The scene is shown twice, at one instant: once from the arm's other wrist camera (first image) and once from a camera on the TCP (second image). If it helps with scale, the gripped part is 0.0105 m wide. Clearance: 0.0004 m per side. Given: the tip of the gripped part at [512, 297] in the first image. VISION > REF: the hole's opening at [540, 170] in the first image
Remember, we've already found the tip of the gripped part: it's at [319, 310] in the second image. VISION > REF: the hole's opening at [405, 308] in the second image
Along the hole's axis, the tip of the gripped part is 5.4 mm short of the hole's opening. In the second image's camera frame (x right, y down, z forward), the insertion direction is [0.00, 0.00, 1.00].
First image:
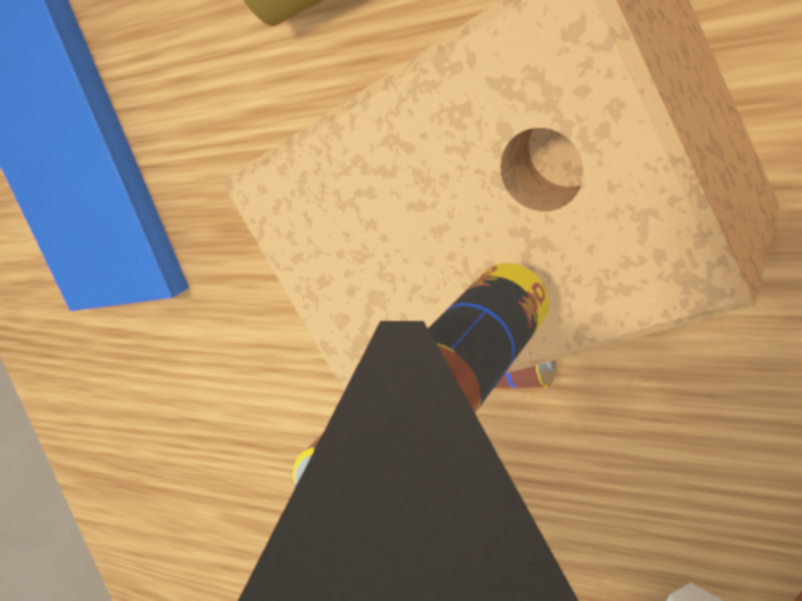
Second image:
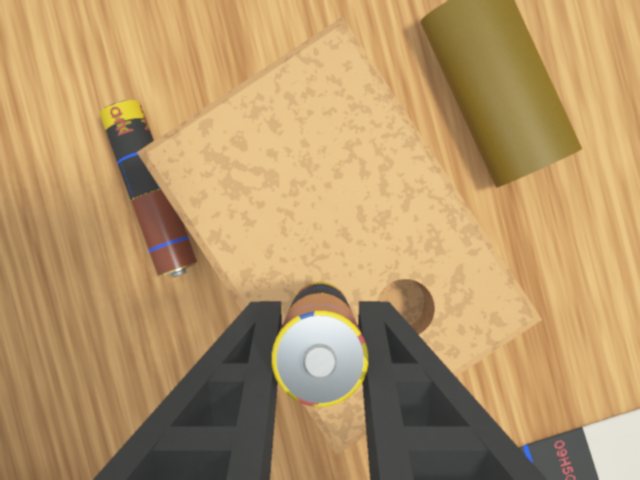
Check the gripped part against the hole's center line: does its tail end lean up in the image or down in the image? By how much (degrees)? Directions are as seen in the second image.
0°
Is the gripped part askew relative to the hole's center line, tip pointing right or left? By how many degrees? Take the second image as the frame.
0°
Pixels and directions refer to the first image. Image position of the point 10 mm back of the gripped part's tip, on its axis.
[484, 329]
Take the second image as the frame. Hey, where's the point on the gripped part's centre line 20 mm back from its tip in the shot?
[319, 326]
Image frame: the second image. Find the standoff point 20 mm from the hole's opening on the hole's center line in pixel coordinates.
[423, 323]
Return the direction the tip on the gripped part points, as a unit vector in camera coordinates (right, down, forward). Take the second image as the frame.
[0.00, 0.00, 1.00]
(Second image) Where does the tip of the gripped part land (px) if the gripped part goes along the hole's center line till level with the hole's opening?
[319, 306]
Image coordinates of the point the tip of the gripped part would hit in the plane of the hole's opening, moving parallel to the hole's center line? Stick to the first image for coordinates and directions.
[526, 281]
